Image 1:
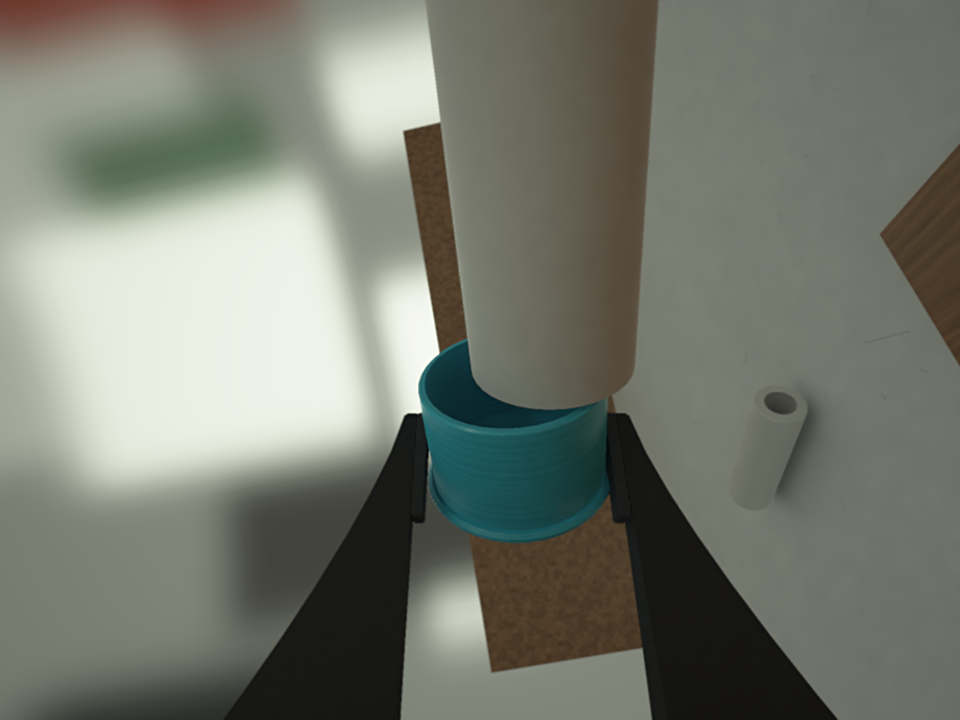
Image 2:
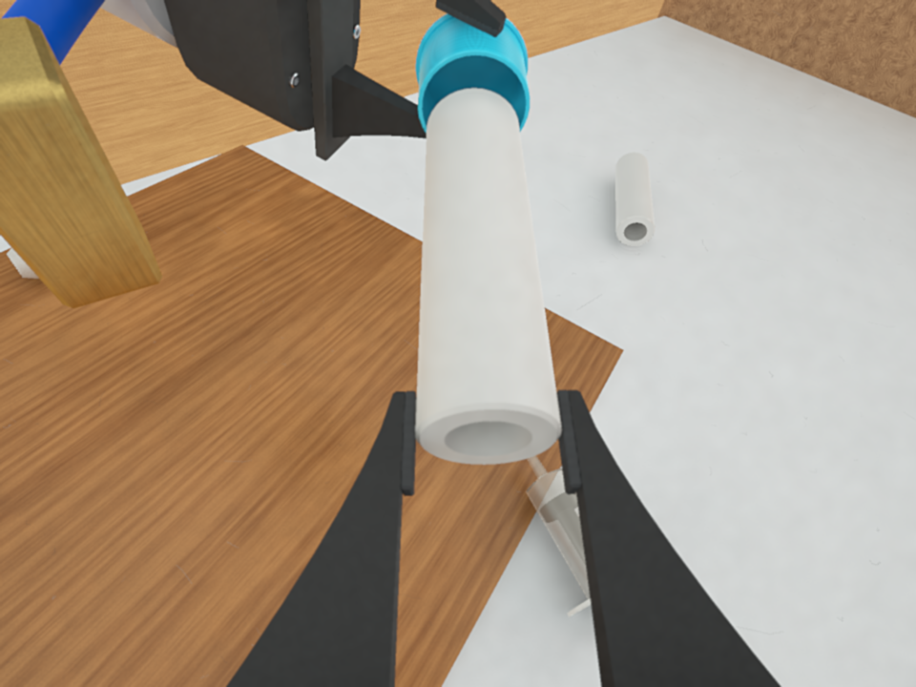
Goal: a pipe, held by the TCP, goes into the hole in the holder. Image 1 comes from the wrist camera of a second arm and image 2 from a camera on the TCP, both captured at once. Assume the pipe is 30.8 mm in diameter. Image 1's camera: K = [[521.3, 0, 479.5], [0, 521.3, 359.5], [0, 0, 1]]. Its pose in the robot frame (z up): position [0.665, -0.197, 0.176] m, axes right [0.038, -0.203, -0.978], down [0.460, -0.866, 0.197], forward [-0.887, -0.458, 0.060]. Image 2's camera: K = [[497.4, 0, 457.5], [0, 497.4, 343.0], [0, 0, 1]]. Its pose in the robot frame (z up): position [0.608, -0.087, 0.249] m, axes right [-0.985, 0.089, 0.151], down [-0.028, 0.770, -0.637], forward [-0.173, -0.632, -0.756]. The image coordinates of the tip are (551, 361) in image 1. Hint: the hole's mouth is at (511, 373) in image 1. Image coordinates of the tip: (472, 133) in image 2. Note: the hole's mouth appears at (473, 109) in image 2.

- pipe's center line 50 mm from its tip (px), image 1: (541, 62)
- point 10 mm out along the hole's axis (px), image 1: (507, 327)
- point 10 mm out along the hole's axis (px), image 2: (474, 127)
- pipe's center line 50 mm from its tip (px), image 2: (478, 240)
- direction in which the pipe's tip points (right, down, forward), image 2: [-0.01, -0.83, 0.56]
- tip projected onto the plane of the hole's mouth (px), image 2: (472, 131)
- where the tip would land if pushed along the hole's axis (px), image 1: (551, 366)
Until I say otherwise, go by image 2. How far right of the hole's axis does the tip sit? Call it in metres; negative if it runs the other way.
-0.0008
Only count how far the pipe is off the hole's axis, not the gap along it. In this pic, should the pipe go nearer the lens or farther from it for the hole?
Nearer
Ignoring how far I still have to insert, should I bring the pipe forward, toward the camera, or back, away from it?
I should bring it forward.
